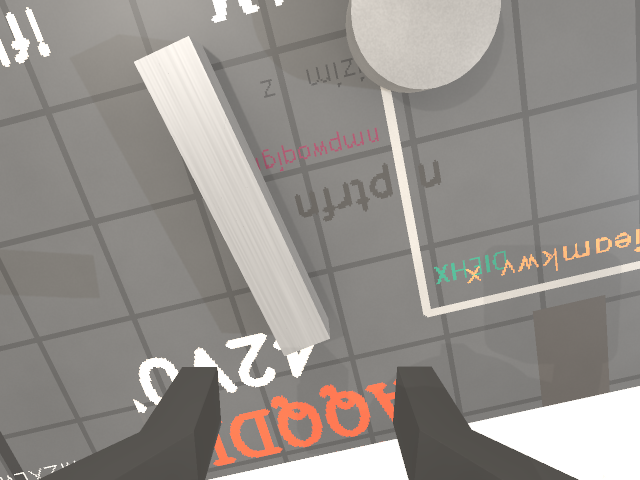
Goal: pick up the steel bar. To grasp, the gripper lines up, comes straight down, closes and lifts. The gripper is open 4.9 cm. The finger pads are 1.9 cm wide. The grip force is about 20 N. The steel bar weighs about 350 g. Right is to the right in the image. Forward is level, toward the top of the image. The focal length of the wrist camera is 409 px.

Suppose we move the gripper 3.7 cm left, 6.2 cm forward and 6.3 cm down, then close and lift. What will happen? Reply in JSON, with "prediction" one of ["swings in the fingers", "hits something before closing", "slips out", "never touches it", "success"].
{"prediction": "success"}
